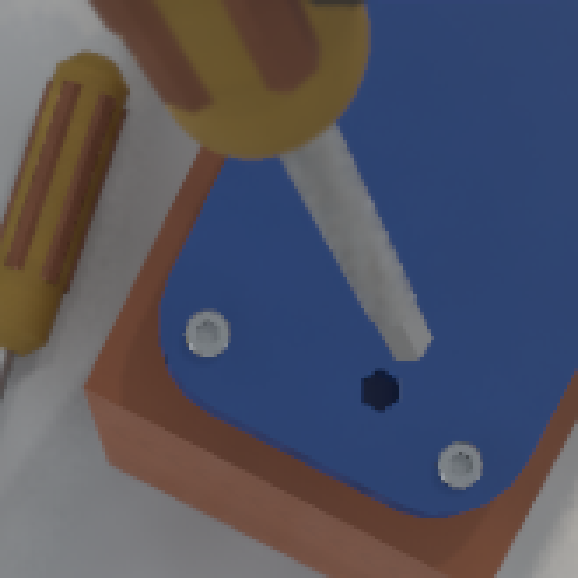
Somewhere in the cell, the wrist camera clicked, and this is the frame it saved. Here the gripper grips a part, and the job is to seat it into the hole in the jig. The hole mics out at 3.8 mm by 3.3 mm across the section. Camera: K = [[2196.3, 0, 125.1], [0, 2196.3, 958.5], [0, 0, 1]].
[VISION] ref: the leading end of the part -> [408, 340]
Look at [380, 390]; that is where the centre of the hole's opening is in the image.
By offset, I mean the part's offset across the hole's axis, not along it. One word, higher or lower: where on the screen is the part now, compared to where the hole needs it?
lower
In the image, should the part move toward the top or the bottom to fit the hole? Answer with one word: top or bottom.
top
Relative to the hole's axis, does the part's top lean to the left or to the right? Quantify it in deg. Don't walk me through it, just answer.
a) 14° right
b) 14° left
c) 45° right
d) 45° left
b
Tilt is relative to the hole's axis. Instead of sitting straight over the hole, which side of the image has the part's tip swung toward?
Right
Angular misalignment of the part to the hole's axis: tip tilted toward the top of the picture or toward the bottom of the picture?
down
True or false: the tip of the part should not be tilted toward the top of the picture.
False
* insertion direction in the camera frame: [0.02, -0.15, 0.99]
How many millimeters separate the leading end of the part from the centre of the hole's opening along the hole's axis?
Can't tell exactly from nearly end-on: roughly 42 to 64 mm. A look from the side would settle it.
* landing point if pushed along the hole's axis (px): [354, 403]
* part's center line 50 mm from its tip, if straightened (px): [522, 208]
